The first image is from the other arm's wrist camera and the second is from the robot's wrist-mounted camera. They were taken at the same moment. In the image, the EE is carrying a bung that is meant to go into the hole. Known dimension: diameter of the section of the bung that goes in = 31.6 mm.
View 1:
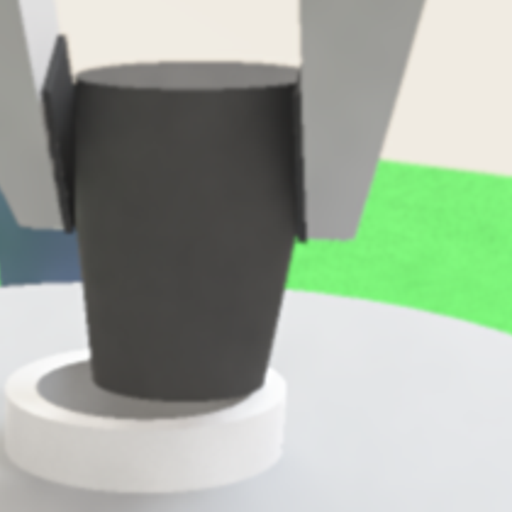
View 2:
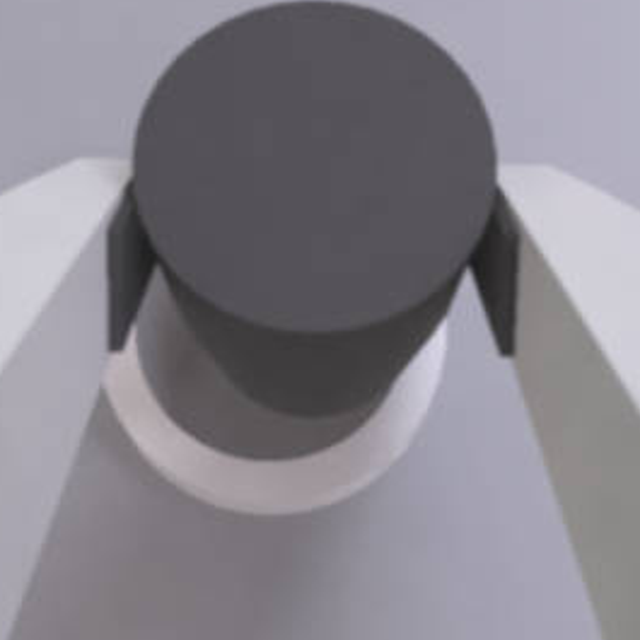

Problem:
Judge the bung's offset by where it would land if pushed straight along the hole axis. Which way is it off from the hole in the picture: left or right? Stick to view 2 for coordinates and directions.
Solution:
Right

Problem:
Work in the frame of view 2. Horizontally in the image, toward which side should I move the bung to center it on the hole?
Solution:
The left.

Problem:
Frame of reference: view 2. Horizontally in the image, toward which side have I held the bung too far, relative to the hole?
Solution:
The right.

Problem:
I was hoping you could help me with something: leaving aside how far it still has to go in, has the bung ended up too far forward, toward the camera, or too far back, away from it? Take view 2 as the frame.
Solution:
back

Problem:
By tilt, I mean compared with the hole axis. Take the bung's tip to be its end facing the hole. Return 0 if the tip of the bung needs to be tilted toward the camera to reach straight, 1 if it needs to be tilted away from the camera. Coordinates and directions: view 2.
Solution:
1
